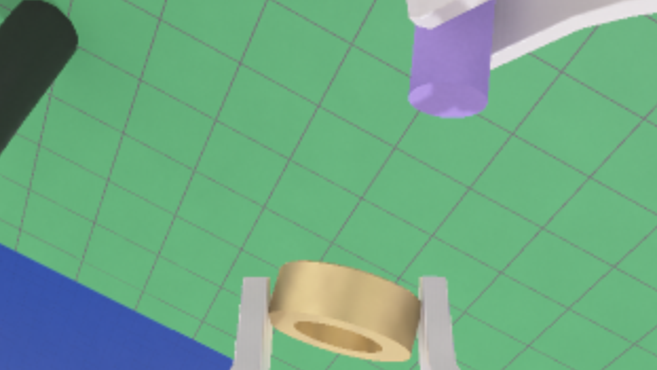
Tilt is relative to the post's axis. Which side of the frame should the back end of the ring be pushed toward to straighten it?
Right

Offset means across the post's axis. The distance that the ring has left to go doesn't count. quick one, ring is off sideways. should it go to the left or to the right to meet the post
to the right

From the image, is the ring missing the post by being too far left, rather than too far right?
Yes
